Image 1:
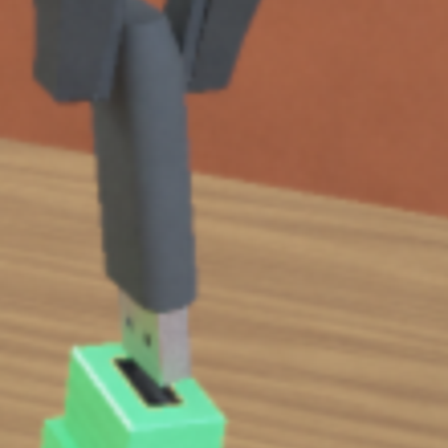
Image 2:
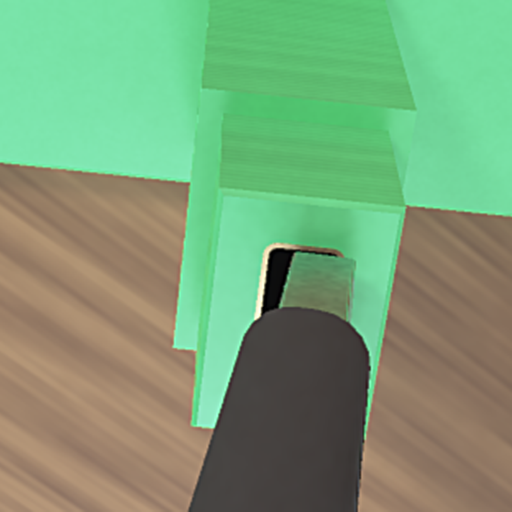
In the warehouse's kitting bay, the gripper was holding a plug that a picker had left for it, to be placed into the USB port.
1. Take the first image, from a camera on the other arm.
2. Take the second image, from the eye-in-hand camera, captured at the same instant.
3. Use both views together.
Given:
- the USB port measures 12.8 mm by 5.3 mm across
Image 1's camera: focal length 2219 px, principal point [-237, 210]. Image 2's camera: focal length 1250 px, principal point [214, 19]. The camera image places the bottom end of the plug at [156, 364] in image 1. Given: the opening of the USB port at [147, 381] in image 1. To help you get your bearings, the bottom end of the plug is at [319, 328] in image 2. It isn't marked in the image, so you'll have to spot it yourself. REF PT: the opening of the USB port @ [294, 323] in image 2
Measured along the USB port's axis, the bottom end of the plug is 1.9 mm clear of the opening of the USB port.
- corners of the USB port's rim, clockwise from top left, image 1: [111, 359], [146, 355], [184, 404], [147, 408]
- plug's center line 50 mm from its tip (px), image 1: [131, 22]
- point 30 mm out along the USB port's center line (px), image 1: [173, 184]
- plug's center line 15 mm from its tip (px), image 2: [295, 449]
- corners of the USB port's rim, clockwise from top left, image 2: [269, 246], [341, 253], [318, 397], [249, 390]
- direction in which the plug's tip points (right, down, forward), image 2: [0.18, -0.26, 0.95]
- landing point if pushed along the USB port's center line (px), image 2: [318, 313]
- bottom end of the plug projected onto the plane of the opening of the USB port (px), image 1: [155, 375]
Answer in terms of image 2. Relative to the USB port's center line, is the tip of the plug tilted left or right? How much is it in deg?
right, 8.1°
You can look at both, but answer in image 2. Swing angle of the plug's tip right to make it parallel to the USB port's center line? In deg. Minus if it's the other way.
-8.1
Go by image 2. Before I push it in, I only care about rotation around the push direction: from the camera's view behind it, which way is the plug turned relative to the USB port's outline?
Counterclockwise
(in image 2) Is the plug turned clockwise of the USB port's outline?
No.
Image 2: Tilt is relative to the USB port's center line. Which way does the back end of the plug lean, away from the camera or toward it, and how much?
Toward the camera, 6.1 degrees.
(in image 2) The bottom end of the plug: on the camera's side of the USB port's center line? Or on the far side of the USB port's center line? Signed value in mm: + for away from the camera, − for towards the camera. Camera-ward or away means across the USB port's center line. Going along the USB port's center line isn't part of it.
-0.8
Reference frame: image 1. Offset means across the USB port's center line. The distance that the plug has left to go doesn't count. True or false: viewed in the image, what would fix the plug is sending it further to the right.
False
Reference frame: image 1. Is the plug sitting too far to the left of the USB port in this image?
No
